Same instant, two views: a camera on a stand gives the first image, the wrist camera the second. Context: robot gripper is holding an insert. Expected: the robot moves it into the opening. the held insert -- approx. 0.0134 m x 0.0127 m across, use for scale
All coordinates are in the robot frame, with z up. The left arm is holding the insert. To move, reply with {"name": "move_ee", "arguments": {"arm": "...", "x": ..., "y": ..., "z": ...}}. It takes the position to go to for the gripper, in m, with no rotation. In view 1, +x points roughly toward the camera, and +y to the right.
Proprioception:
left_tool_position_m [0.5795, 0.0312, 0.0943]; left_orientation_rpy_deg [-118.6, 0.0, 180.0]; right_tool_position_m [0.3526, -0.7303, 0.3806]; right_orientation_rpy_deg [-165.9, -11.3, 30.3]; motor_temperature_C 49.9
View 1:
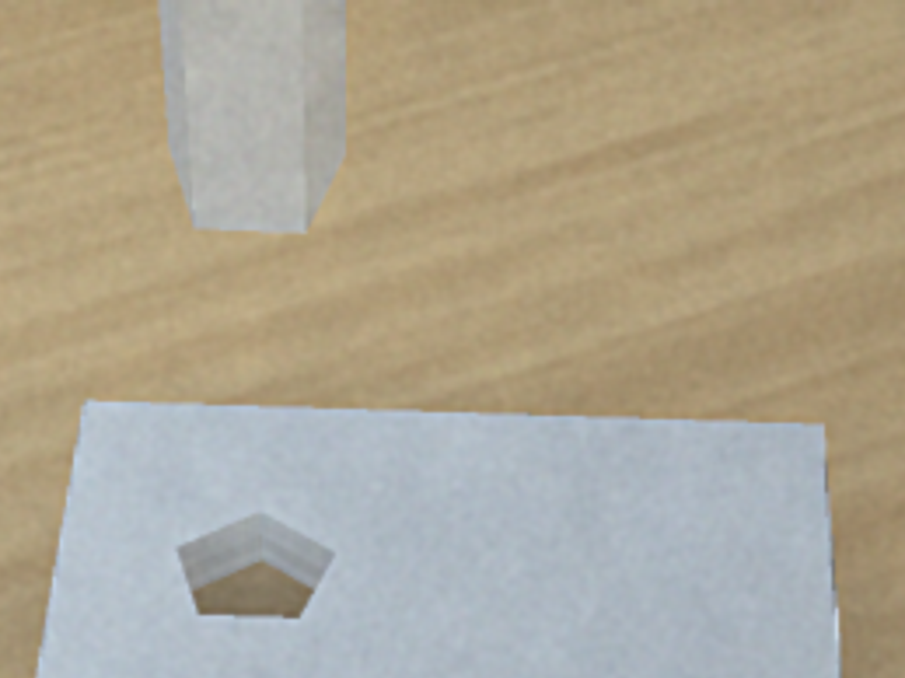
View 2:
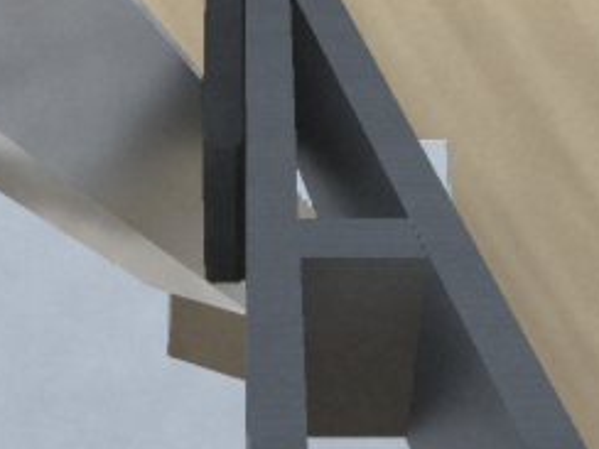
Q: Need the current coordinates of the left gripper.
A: [0.5795, 0.0312, 0.0943]
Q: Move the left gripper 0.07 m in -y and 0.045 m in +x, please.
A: {"name": "move_ee", "arguments": {"arm": "left", "x": 0.6245, "y": -0.0388, "z": 0.0943}}
